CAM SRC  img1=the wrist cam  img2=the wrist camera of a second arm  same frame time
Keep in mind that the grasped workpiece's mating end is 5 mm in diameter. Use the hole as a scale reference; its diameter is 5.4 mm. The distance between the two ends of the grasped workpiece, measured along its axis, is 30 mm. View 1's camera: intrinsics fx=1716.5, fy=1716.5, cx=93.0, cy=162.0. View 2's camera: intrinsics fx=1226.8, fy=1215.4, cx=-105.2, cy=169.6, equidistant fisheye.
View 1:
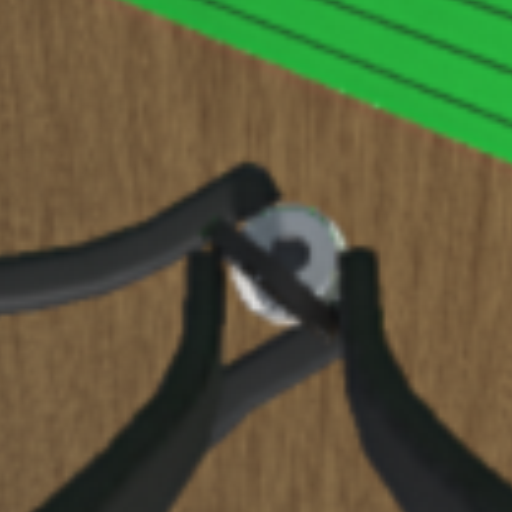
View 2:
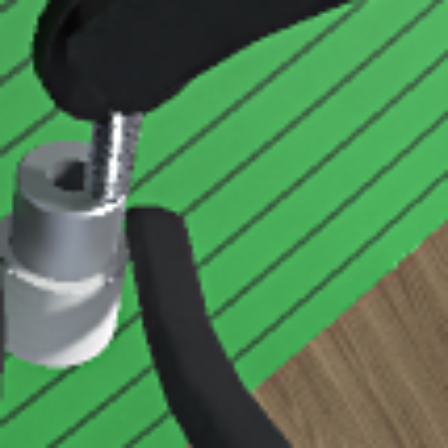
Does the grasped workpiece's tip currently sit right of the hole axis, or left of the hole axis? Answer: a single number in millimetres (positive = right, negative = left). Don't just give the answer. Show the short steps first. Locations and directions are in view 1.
Leading end at [272, 290], hole at [289, 254]
Gap along the axis ≈ 2.0 mm
Pushed straight in, it lands at [272, 291]
Its miss has a component of 17.3 px left
Scale that way ≈ 7.86 px/mm
Offset = 17.3 / 7.86 = 2.2 mm
So: -2.2
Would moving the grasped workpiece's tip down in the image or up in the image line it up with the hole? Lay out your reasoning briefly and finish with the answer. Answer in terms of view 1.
Leading end at [272, 290], hole at [289, 254]
Gap along the axis ≈ 2.0 mm
Pushed straight in, it lands at [272, 291]
Its miss has a component of 37.1 px down in the image
Scale that way ≈ 7.8 px/mm
Offset = 37.1 / 7.8 = 4.8 mm
So: Up
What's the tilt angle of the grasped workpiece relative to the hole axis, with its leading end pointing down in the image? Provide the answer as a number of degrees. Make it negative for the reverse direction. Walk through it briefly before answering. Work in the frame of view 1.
Leading end at [272, 290]
20 mm back along its center line: [271, 278]
If it were straight, that would be at [271, 278]
The difference has a component of 0.0 px down in the image
At about 8.67 px/mm, that's 0.0 / 8.67 = 0.0 mm
Its tail end leans asin(0.0 / 20) = 0° that way
So: 0
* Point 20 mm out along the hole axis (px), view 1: [290, 239]
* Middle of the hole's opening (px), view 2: [72, 175]
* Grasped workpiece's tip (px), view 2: [106, 188]
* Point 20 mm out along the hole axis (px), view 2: [91, 26]
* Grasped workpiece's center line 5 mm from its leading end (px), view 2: [112, 153]
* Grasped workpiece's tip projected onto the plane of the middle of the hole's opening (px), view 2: [104, 202]
